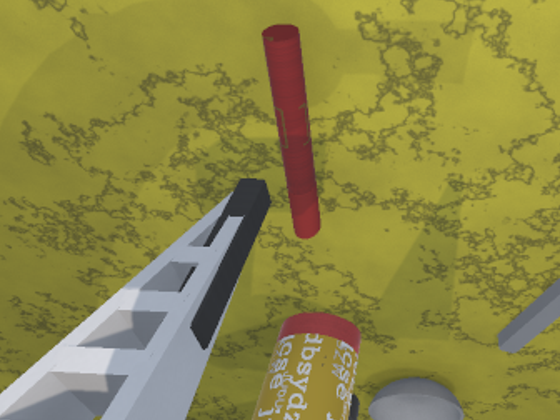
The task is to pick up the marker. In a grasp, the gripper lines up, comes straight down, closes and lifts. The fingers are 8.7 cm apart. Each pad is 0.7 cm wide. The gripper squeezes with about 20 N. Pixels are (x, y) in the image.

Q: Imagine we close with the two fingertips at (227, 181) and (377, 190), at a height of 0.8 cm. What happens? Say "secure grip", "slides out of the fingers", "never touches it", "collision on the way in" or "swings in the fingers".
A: secure grip
